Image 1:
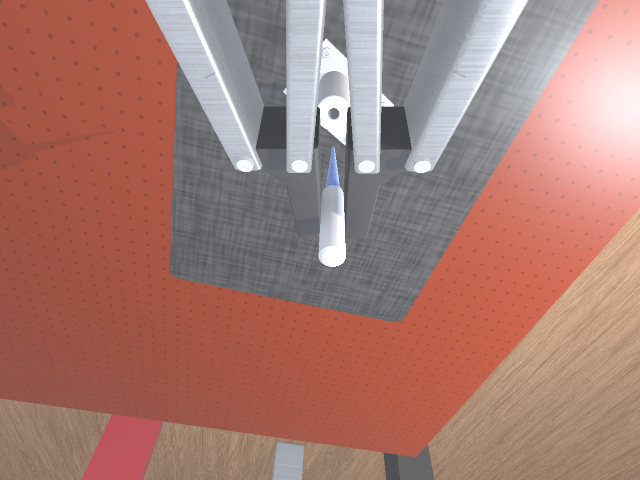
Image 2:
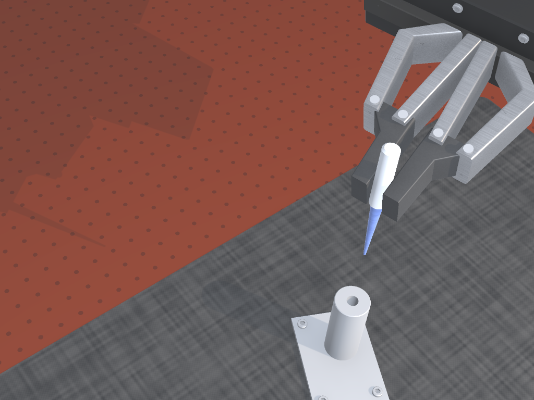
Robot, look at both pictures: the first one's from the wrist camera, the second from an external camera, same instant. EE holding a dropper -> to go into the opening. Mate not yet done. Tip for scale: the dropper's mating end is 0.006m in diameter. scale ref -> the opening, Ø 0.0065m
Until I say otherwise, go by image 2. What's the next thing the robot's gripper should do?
It's lined up and straight, so slide it straight in.
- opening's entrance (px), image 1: [333, 113]
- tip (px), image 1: [333, 147]
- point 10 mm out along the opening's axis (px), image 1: [333, 120]
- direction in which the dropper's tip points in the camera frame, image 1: [0.03, -0.61, 0.79]
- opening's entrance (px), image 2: [352, 300]
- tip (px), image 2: [364, 254]
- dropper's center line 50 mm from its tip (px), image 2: [381, 189]
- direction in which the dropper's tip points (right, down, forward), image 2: [-0.06, 0.63, 0.77]
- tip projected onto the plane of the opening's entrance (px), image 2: [352, 300]
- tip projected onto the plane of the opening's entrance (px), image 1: [333, 113]
